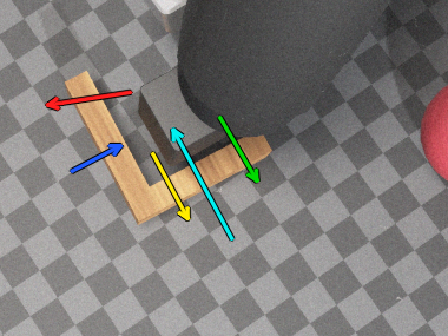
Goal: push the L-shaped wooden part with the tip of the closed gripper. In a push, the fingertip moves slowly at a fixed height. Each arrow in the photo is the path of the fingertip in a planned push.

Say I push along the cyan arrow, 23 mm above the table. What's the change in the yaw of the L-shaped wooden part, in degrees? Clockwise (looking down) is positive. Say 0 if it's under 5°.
-21
